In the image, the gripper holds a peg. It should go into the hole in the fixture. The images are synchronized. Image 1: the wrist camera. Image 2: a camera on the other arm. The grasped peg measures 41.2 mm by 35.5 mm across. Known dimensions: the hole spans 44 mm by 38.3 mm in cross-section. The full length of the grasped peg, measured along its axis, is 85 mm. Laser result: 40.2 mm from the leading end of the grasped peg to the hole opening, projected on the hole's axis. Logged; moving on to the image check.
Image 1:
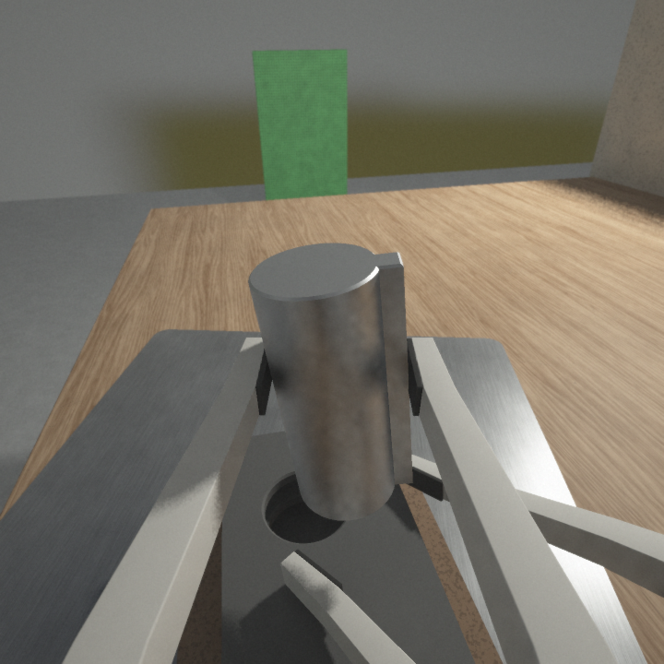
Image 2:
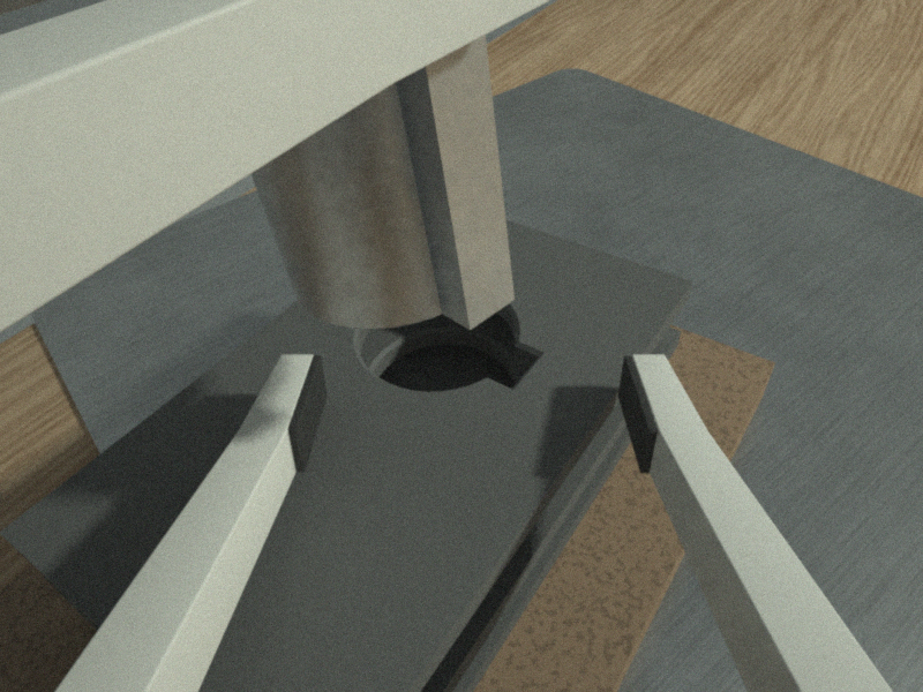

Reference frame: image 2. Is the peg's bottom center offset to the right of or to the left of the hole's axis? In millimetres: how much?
6.1 mm left

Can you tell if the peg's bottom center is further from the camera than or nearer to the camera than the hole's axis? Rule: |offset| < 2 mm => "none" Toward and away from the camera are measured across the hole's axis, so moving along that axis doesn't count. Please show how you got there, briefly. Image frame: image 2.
Image 2: bottom at x=397, y=266, hole at x=436, y=330
Image 1: bottom at x=347, y=478, hole at x=306, y=503
Let g be the gap along the axis, d the offset away from image 2's camera, and s the offset to the right in image 2
s ≈ -6.1 mm
In image 2 it looks 11.6 mm out along the axis: 0.74 g + 0.67 d + 0.02 s = 11.6
In image 1 it looks 15.6 mm across the axis (right is positive): -0.73 d + 0.68 s = 15.6
Solving: g = 40.3 mm, d = -27.1 mm
Answer: nearer

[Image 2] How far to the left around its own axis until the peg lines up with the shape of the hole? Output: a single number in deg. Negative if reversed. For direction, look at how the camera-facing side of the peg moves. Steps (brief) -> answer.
Across its bottom, its midline runs from x=315, y=314 to x=469, y=223
Matched to the hole, that would run from x=330, y=322 to x=454, y=218
So it's rolled about 13° to the left
Answer: -13

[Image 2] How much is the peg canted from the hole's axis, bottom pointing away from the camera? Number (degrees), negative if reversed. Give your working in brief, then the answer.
If it were straight, the peg would be seen about 54° from end-on
It's seen about 58° from end-on
Its top leans 58 - 54 = 4° further from the camera, so its bottom points nearer to the camera
Answer: -4

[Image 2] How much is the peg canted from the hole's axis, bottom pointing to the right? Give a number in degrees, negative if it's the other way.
5

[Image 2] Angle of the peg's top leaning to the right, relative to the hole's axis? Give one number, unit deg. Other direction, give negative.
-5
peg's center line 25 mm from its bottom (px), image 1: x=339, y=429
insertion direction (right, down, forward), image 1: [0.02, 0.86, 0.51]
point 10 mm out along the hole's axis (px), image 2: x=433, y=298
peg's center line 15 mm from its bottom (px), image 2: x=378, y=186
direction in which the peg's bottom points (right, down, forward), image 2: [0.14, 0.76, 0.64]
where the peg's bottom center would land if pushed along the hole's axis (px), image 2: x=420, y=418
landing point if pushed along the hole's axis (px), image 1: x=347, y=545

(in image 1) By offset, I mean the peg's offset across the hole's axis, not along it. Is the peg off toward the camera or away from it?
toward
